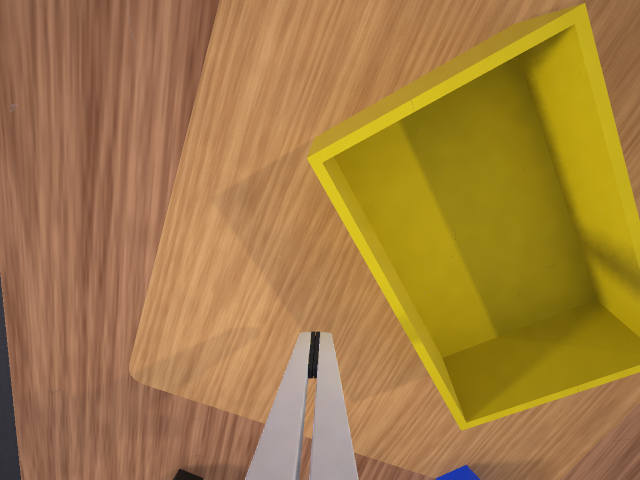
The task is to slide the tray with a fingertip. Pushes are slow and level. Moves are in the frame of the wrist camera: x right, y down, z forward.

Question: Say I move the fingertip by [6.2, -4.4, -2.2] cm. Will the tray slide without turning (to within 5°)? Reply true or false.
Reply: false

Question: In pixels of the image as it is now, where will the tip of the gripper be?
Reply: [469, 242]

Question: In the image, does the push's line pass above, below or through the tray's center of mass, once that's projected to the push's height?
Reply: Above it

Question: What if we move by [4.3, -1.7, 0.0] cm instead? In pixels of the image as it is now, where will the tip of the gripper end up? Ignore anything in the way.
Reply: [409, 300]

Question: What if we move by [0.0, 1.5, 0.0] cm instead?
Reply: [316, 368]

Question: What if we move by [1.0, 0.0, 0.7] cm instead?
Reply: [337, 332]

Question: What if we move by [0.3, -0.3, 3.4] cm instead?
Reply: [321, 315]
